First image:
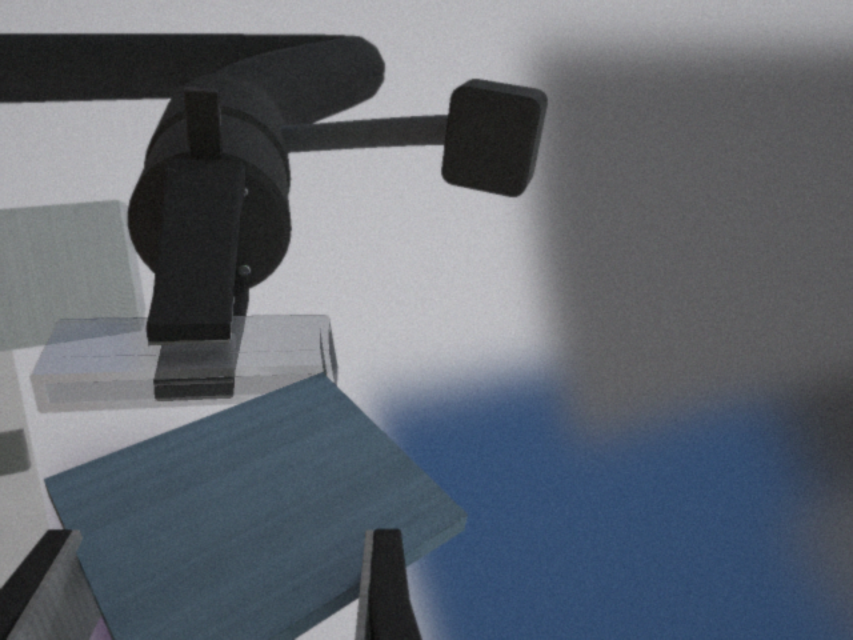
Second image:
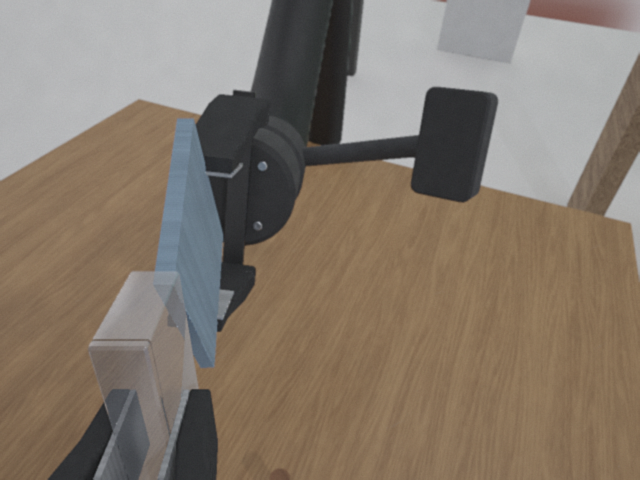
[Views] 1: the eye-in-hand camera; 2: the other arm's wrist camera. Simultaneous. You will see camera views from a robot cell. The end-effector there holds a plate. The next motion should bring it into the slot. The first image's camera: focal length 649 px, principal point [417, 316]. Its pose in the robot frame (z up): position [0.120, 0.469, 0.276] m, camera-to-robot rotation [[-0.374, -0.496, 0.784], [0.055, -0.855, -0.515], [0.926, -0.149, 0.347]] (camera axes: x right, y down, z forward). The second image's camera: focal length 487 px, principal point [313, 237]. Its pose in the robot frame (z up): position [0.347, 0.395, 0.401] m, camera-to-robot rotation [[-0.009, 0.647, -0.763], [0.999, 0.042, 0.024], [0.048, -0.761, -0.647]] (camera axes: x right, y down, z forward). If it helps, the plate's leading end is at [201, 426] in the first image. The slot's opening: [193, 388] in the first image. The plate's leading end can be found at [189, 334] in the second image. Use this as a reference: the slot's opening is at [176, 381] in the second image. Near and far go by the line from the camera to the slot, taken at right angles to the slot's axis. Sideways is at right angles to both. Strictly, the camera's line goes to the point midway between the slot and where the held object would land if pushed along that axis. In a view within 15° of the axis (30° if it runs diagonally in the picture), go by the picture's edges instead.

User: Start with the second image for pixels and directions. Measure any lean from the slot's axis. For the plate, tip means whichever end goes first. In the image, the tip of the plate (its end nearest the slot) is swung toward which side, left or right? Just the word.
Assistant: right

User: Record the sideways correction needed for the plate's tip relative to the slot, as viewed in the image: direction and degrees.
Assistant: Left, 12°

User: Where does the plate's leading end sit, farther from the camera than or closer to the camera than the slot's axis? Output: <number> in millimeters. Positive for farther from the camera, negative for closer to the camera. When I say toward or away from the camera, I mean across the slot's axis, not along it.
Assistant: -3

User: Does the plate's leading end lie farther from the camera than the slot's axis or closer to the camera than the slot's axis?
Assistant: Closer

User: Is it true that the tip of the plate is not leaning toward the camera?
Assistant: Yes

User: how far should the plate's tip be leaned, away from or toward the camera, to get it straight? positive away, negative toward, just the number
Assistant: -26°

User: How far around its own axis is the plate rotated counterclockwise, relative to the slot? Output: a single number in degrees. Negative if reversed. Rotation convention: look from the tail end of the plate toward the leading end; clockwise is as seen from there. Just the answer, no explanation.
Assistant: +1

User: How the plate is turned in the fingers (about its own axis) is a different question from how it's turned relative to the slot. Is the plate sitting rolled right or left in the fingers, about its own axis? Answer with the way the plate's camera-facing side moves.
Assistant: Left
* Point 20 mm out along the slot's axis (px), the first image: [186, 438]
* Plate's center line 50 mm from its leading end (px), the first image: [309, 573]
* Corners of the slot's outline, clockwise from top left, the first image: [44, 384], [326, 373], [326, 391], [49, 403]
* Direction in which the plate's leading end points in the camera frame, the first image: [-0.63, -0.48, 0.61]
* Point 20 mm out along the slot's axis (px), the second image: [191, 334]
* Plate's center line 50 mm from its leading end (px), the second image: [202, 204]
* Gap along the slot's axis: 16 mm
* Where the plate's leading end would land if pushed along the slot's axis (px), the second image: [176, 373]
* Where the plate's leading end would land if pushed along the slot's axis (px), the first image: [205, 385]

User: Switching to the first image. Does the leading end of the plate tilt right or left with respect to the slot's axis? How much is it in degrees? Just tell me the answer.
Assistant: Left, 28°
